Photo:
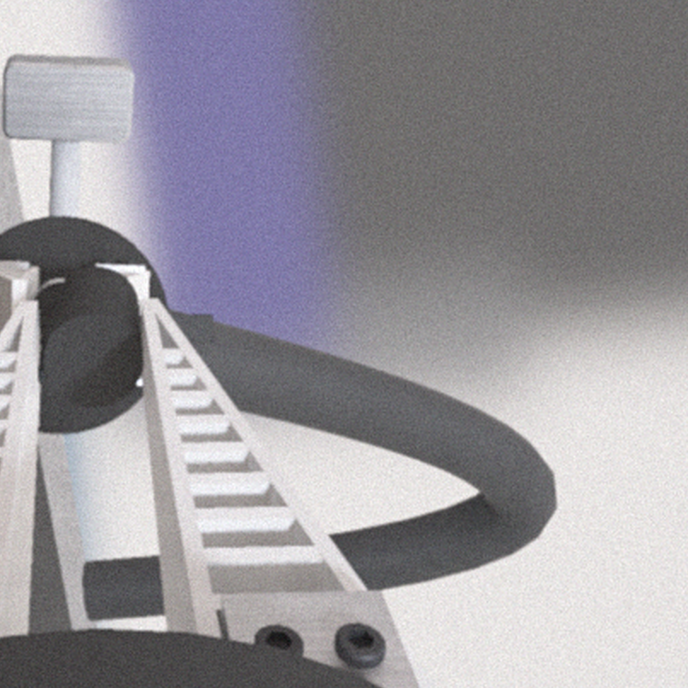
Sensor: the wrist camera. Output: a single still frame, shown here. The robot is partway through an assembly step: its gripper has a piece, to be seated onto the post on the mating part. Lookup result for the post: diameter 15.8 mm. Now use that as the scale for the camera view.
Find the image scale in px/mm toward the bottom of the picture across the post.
4.3
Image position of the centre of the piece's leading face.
[96, 306]
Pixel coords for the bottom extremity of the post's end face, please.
[61, 320]
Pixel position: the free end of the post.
[61, 310]
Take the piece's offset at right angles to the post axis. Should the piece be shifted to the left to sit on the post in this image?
Yes
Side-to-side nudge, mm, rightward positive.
-8 mm
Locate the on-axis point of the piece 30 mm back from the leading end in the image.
[94, 354]
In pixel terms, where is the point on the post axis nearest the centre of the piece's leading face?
[61, 309]
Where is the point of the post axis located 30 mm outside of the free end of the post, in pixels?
[61, 305]
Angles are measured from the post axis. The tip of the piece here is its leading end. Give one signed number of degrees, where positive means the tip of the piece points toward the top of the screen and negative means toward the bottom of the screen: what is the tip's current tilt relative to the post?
20
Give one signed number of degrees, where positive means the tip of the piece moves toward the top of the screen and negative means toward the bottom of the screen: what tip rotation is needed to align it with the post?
-20
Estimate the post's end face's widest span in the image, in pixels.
20 px
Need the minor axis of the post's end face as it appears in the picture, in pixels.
20 px
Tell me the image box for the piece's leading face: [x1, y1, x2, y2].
[54, 265, 139, 346]
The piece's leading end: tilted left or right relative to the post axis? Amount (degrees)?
Right, 3 deg
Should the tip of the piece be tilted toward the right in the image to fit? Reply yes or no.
no
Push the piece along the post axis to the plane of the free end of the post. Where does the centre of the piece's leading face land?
[95, 307]
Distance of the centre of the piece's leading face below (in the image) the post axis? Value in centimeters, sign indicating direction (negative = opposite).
-0.1
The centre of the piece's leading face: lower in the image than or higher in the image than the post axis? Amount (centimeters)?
Higher, 0.1 cm
